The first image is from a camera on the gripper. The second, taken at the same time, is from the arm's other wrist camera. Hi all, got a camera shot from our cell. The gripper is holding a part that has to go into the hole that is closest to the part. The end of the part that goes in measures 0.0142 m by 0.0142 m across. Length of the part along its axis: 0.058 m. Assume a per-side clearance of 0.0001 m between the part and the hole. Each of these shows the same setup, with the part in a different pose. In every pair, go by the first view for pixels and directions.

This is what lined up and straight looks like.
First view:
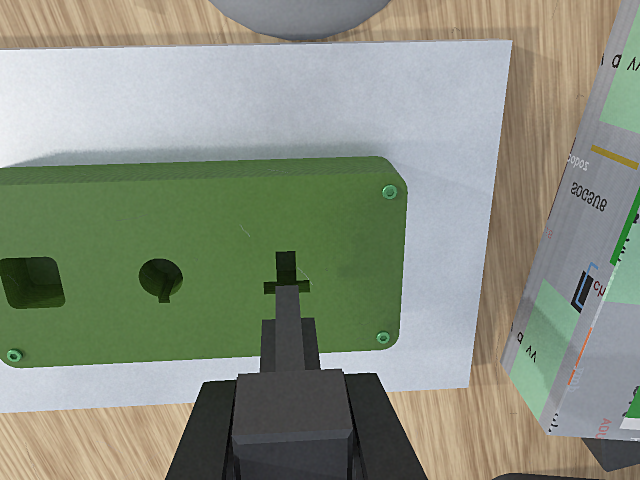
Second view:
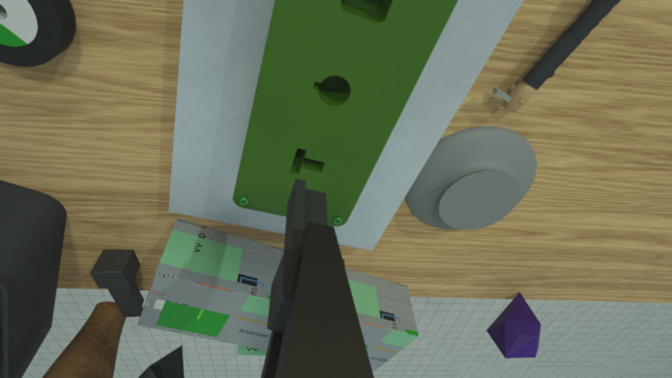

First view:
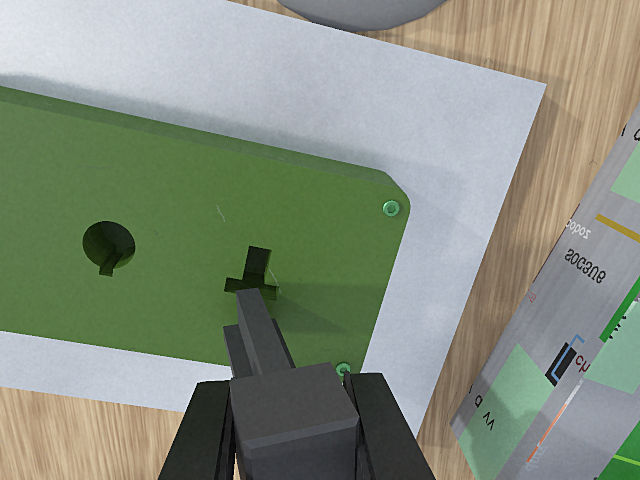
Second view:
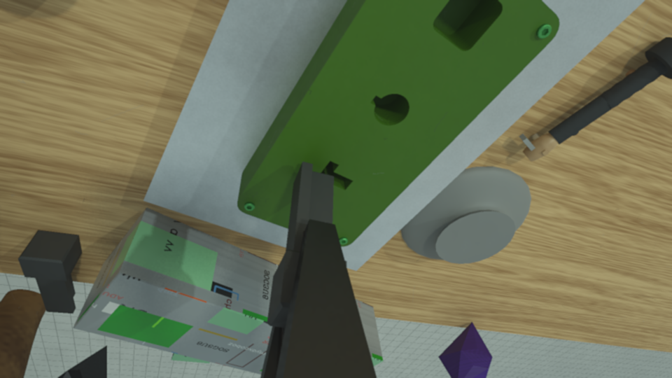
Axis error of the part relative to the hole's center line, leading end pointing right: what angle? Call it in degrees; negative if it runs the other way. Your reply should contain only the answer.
-12
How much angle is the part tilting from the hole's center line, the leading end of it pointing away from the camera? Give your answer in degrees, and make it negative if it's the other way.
-1
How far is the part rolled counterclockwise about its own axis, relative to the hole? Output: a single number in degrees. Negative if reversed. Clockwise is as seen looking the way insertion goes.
14
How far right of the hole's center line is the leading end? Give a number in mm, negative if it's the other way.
-1.2

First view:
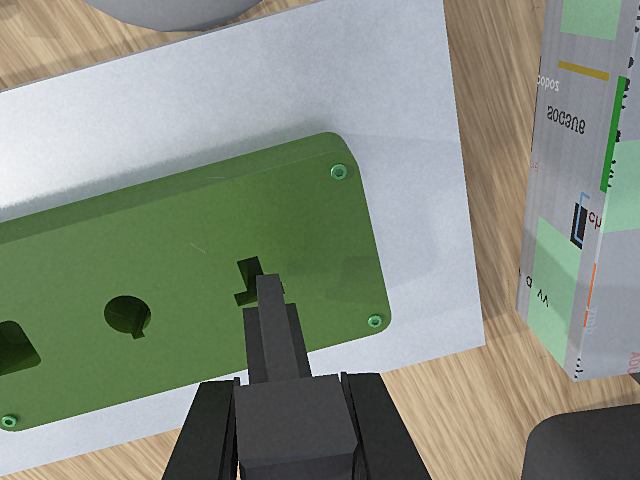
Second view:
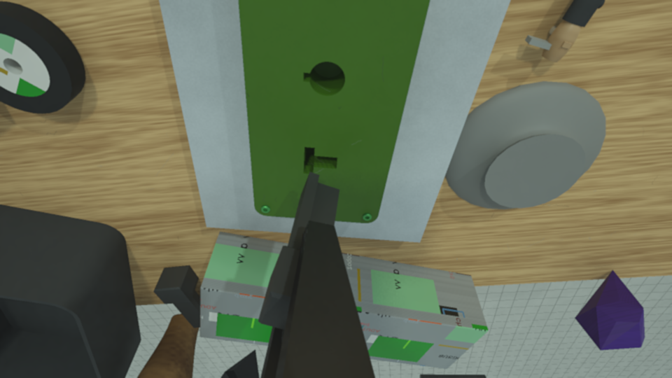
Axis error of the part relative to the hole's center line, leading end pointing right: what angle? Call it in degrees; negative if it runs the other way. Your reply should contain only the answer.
-4
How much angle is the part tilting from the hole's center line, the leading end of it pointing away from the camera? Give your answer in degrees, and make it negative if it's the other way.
-4
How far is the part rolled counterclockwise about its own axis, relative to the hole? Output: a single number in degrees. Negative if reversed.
-14
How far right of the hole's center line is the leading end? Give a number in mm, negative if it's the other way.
3.6

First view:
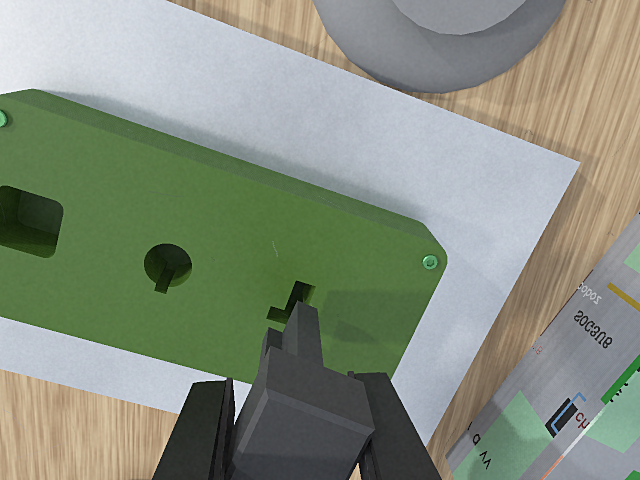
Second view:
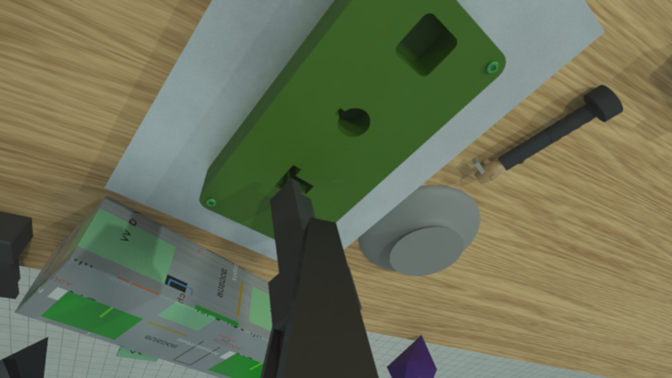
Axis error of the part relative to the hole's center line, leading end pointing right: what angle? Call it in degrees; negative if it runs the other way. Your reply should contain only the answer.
1
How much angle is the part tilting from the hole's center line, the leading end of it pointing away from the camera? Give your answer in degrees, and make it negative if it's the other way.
7
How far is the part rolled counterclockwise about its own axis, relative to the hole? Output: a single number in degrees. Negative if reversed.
-4
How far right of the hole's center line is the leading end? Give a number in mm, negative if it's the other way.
-0.5
